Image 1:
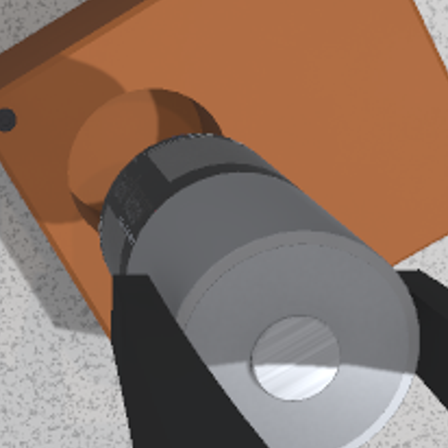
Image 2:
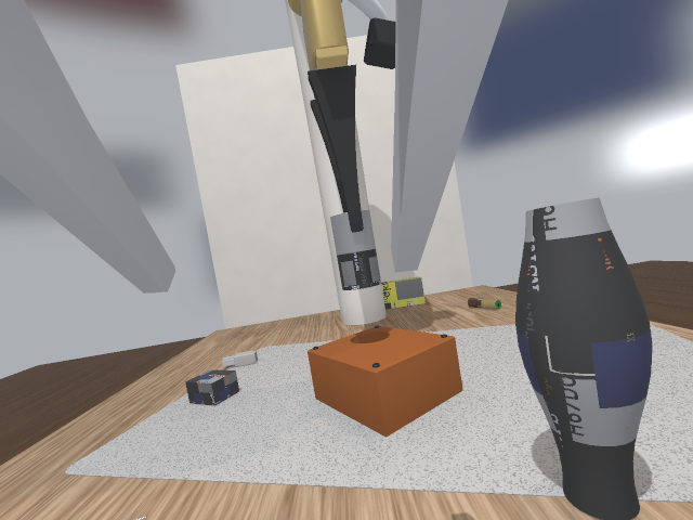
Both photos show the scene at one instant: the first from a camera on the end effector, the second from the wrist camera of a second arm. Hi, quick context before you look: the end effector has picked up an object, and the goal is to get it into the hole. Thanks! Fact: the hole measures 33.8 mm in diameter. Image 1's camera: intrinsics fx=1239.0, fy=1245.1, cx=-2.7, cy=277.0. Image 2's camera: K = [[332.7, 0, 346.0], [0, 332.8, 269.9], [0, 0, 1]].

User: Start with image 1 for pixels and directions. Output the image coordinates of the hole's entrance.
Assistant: (148, 169)
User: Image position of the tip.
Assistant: (192, 226)
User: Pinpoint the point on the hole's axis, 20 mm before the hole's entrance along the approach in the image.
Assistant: (166, 193)
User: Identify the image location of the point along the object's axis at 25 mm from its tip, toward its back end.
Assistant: (226, 270)
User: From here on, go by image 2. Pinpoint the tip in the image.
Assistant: (361, 286)
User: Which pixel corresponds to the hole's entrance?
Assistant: (370, 337)
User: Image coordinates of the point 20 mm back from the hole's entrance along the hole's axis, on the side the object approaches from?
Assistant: (366, 314)
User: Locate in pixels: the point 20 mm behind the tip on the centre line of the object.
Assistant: (357, 263)
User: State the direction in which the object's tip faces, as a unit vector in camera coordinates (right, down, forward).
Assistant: [0.16, 0.98, 0.06]
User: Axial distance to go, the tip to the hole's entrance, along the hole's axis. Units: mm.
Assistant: 43.4 mm
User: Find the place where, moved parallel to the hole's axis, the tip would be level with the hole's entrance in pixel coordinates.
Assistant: (370, 337)
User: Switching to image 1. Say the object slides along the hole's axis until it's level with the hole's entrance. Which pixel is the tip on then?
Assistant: (149, 169)
